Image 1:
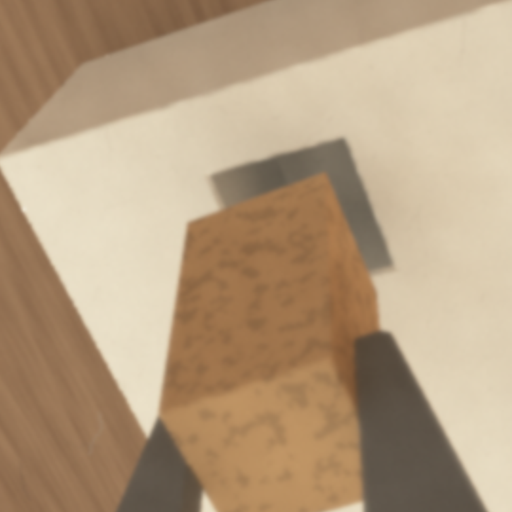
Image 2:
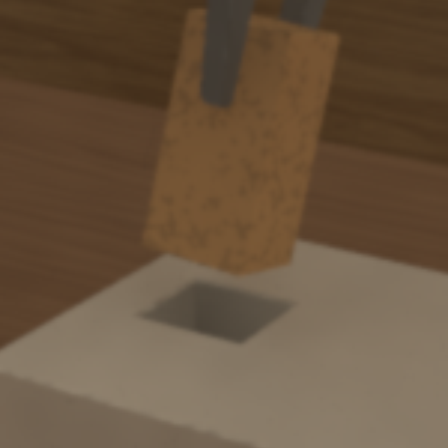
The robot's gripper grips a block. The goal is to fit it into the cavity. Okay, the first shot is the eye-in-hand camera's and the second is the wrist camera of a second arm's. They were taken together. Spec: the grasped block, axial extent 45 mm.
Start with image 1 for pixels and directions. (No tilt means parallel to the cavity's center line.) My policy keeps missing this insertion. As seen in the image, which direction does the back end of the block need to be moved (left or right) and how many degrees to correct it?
Left, 12 degrees
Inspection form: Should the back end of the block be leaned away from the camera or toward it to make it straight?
The back end should be leaned 5° away from the camera.
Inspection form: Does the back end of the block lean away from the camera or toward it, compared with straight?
The back end leans 5° toward the camera.
